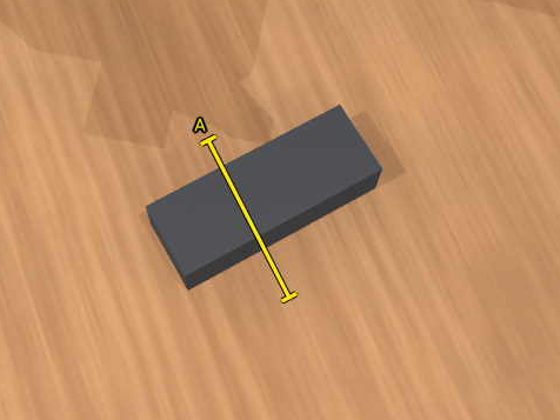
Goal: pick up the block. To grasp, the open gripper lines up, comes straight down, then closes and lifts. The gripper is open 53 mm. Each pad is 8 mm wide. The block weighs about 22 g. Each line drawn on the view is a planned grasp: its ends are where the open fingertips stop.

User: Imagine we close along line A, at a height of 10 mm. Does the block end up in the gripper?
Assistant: Yes.
